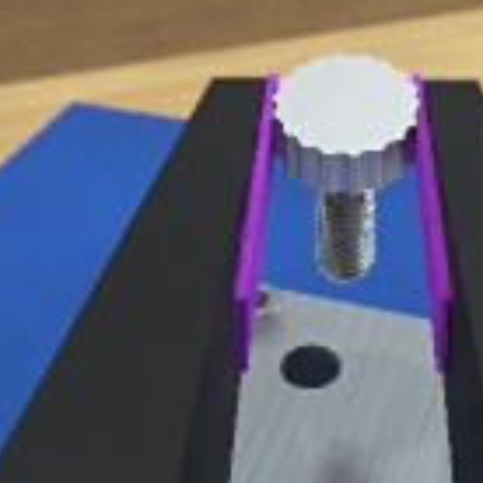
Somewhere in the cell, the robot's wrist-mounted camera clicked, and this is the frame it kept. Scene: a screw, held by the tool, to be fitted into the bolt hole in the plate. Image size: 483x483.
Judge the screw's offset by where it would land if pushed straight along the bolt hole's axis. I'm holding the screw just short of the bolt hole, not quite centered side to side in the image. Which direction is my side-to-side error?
Rightward.
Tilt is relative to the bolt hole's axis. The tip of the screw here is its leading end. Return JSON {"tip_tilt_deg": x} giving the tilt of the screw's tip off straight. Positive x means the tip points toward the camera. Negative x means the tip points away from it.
{"tip_tilt_deg": -14}
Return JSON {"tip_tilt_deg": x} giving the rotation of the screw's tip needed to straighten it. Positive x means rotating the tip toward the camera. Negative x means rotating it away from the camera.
{"tip_tilt_deg": 14}
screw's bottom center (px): (344, 260)
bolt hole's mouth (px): (310, 366)
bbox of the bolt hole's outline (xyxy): [279, 345, 341, 389]
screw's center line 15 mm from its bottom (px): (346, 157)
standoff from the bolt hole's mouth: 13 mm
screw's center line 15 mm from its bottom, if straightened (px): (345, 134)
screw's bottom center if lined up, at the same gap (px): (311, 261)
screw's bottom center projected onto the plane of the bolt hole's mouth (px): (343, 365)
